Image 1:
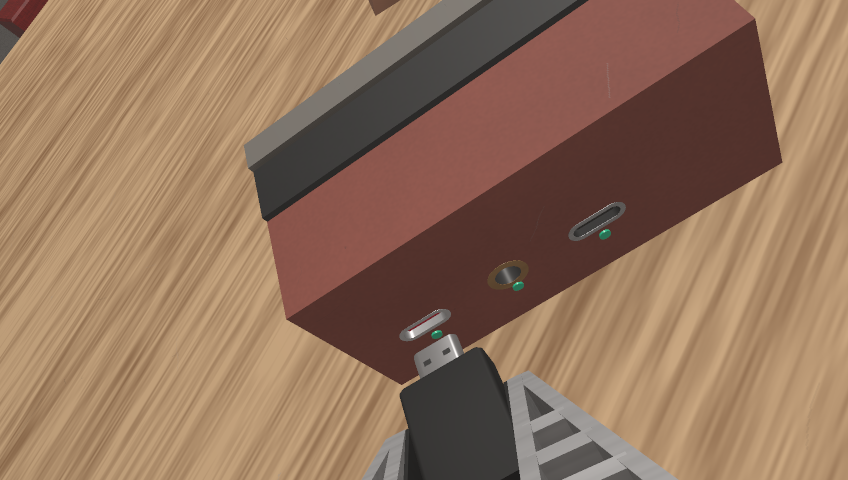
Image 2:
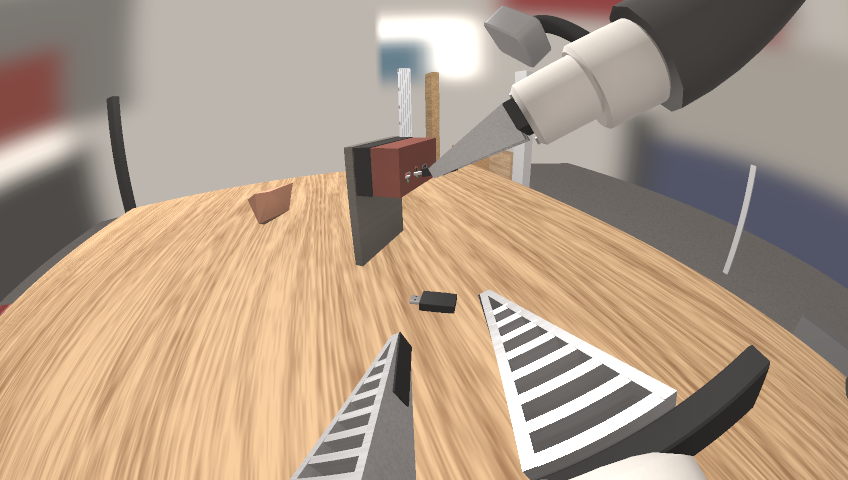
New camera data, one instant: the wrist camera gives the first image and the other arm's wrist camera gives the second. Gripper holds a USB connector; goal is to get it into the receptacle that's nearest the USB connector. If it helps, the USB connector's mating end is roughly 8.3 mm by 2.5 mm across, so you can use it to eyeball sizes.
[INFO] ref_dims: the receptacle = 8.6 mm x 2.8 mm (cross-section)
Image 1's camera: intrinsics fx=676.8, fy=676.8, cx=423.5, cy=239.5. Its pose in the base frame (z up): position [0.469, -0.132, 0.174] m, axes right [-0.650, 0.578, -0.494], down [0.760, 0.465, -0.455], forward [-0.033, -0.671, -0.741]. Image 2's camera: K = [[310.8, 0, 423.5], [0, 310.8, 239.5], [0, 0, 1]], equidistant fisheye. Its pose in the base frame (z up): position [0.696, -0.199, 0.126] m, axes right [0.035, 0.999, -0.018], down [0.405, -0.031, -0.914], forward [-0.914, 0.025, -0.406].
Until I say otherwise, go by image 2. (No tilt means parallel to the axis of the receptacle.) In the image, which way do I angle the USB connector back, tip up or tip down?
Tip up
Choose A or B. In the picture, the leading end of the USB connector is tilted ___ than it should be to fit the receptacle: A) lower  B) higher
A
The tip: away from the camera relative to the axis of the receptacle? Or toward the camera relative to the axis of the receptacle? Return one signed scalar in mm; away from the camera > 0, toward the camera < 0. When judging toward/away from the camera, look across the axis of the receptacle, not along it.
1
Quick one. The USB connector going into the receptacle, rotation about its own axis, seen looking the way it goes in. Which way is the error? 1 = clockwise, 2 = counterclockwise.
1
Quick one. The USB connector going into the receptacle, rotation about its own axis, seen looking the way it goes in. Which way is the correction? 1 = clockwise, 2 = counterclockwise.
2
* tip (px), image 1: (435, 347)
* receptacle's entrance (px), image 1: (425, 325)
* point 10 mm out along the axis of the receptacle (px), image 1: (442, 373)
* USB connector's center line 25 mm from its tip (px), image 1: (480, 471)
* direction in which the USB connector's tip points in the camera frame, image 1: [-0.24, -0.57, 0.79]
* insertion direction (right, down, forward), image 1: [-0.29, -0.72, 0.63]
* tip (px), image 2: (415, 173)
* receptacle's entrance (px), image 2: (407, 175)
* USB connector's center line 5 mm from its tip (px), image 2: (422, 172)
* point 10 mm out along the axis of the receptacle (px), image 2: (420, 175)
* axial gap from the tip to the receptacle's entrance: 6 mm
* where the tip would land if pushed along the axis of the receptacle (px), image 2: (408, 173)
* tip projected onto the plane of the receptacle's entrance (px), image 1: (425, 320)
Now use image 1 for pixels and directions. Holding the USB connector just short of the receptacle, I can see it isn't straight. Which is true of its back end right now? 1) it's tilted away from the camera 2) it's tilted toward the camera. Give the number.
2
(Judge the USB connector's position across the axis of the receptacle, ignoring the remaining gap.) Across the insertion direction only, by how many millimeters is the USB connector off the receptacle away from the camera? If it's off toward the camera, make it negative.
-2 mm
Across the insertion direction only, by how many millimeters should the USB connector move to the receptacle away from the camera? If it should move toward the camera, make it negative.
+2 mm
